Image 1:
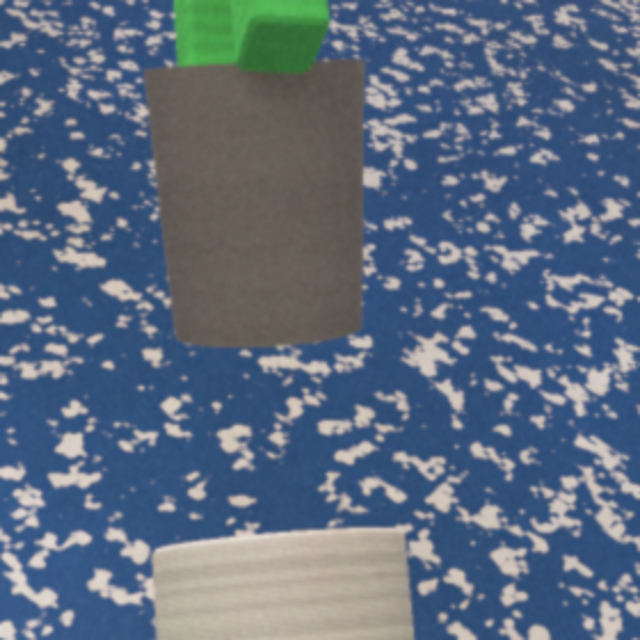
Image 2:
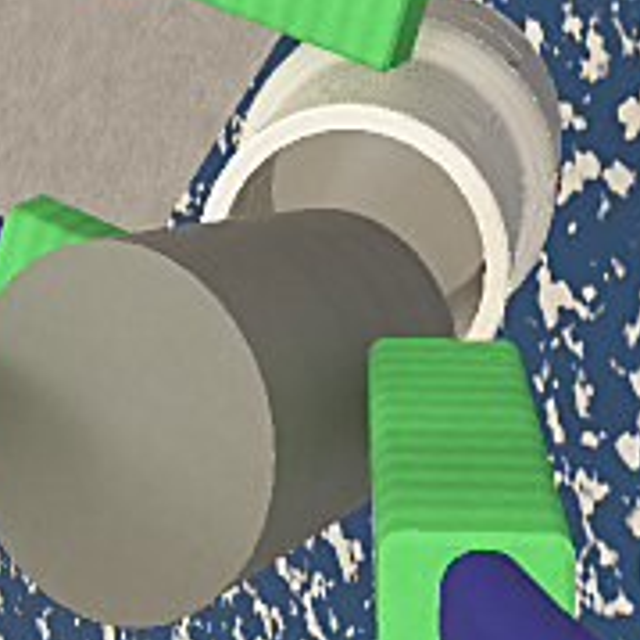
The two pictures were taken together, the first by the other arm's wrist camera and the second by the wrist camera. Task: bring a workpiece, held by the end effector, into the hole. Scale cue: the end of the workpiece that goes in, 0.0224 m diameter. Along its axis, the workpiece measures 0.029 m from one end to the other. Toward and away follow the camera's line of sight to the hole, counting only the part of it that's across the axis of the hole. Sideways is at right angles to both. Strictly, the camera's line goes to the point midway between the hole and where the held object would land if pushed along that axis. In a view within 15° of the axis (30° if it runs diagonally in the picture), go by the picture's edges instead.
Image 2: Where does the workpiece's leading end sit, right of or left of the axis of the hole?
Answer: right
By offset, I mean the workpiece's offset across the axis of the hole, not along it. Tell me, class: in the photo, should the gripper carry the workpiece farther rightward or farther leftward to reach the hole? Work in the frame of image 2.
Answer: It should carry it farther leftward.
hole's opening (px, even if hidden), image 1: (278, 540)
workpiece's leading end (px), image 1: (269, 330)
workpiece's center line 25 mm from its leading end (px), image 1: (256, 103)
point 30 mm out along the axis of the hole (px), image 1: (259, 269)
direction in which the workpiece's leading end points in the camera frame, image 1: [0.04, 0.99, 0.17]
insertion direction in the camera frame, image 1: [0.09, 0.98, -0.20]
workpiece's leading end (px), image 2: (332, 349)
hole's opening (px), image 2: (351, 263)
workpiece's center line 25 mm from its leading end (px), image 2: (146, 418)
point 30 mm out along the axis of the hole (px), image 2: (301, 361)
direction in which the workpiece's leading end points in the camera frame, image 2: [0.51, 0.05, 0.86]
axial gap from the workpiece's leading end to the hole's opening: 23.3 mm
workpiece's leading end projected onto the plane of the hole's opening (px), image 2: (367, 274)
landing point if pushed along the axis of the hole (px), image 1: (284, 541)
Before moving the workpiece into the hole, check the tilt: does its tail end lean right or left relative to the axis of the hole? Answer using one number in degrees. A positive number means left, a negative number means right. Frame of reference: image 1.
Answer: -1
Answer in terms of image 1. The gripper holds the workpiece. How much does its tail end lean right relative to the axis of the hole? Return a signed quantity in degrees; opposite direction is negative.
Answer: 1
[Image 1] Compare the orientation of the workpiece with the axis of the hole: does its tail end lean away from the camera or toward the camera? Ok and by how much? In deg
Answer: toward, 21°
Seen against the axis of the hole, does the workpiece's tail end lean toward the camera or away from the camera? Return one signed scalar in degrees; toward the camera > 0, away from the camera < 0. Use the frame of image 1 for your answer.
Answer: 21
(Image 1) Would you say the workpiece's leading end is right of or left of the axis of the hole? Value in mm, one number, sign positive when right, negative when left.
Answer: 0.6
